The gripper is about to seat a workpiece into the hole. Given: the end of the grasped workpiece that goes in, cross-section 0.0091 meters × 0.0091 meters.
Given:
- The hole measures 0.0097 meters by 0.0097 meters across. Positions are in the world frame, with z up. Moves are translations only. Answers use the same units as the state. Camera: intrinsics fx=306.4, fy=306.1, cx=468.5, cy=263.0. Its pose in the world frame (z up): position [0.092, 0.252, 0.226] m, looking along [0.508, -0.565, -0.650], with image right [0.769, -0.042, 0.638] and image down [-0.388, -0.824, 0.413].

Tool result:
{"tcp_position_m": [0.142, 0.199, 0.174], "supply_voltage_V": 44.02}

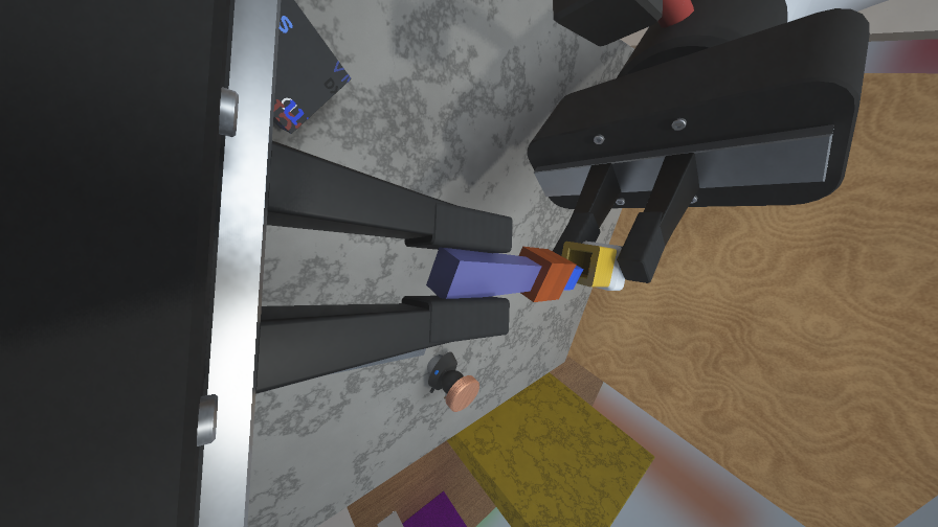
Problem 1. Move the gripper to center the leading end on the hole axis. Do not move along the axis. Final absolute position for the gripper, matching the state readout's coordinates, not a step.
[0.144, 0.204, 0.175]
